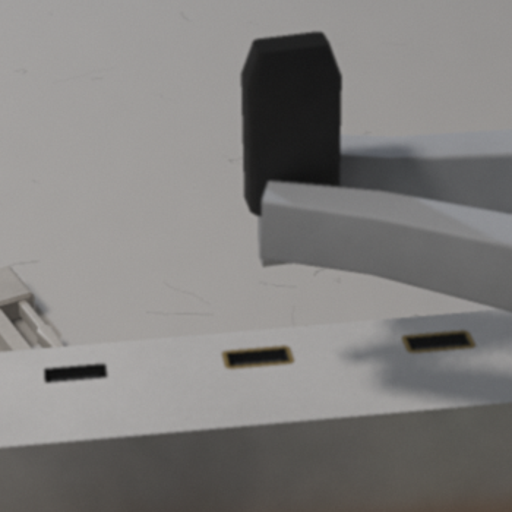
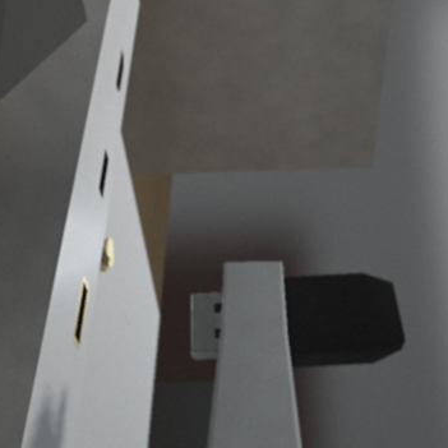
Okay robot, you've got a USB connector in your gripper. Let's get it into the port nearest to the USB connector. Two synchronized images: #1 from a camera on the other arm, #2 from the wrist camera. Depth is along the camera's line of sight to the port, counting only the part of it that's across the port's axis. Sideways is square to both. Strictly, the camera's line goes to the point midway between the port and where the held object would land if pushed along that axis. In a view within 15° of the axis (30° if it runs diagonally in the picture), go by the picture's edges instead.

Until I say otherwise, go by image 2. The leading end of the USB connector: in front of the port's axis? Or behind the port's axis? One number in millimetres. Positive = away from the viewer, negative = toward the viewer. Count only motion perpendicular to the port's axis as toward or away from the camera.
-5.6

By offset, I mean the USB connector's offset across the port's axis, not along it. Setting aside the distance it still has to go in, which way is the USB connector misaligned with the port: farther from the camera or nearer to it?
Nearer

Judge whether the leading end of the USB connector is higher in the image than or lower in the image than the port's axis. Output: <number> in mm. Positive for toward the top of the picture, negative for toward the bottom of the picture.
-3.4

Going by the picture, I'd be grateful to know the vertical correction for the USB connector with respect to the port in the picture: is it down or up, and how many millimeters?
Up, 3.4 mm

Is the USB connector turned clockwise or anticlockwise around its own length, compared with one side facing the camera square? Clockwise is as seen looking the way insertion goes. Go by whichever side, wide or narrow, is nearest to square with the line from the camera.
Clockwise

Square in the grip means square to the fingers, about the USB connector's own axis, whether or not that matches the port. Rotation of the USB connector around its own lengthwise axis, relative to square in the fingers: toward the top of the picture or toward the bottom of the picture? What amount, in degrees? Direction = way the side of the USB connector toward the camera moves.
Down, 20.6°

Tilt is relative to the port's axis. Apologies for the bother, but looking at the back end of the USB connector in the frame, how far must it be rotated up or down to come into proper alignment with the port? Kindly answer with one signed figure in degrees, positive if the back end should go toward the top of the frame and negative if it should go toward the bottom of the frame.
-1.5°

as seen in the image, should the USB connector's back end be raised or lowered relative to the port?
it should be lowered.

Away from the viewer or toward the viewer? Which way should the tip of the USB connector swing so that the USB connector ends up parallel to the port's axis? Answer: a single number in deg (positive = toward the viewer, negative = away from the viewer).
-1.3

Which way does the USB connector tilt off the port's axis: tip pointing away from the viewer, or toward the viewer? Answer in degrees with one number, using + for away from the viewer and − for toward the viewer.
-1.3
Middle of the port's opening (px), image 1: [257, 357]
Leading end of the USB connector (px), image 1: [291, 258]
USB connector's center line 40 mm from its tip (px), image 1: [290, 56]
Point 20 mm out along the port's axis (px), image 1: [259, 272]
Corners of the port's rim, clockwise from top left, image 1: [225, 353], [285, 348], [290, 361], [229, 366]
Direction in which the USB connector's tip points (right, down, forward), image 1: [0.08, 0.79, 0.60]
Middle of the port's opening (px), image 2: [81, 312]
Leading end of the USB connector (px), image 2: [192, 326]
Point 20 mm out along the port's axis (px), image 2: [172, 309]
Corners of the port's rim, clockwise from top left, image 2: [83, 280], [87, 290], [79, 344], [74, 335]
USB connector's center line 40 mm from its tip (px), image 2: [383, 316]
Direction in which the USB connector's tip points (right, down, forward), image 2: [-1.00, 0.05, 0.00]
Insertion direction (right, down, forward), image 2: [-1.00, 0.04, 0.03]
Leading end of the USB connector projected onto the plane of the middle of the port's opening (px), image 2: [73, 329]
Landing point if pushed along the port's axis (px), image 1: [287, 365]

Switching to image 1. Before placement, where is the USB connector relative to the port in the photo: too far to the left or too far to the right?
It's too far to the right.

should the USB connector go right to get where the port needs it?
no
